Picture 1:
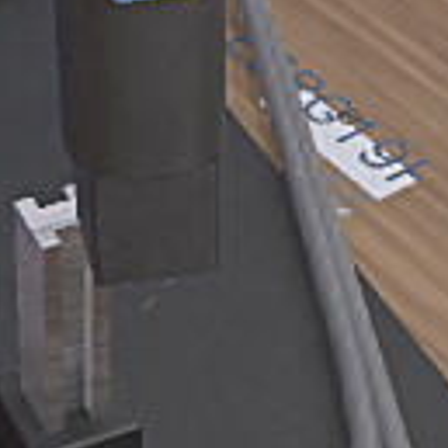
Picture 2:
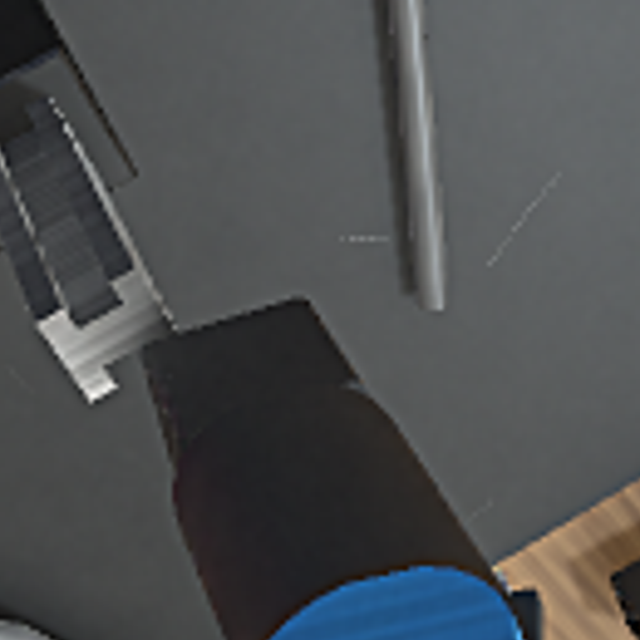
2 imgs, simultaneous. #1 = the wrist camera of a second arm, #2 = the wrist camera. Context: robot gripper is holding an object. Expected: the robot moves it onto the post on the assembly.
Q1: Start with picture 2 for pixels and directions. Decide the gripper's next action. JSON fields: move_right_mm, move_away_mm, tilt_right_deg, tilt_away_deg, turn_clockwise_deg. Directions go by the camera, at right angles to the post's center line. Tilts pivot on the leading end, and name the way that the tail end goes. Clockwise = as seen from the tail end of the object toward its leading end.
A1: {"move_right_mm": -8.3, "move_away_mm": -10.8, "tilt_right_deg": 0, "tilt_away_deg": 6, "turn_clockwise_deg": -15}
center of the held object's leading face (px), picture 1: x=146, y=242
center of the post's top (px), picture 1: x=61, y=214
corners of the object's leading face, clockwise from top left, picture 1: x=75, y=213, x=194, y=197, x=221, y=272, x=95, y=289
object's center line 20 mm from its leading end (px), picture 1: x=142, y=121
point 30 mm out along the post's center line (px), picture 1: x=59, y=45
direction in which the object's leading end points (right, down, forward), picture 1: [0.12, 0.80, 0.59]
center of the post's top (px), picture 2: x=113, y=336
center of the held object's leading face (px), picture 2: x=242, y=392
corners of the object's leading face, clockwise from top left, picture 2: x=136, y=344, x=307, y=292, x=340, y=437, x=178, y=490
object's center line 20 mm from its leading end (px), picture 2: x=297, y=496
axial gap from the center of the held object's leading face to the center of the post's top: 2.0 mm
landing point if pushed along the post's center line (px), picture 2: x=236, y=382
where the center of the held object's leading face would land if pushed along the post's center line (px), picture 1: x=145, y=252
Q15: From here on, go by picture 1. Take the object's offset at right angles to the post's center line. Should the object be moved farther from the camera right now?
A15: Yes
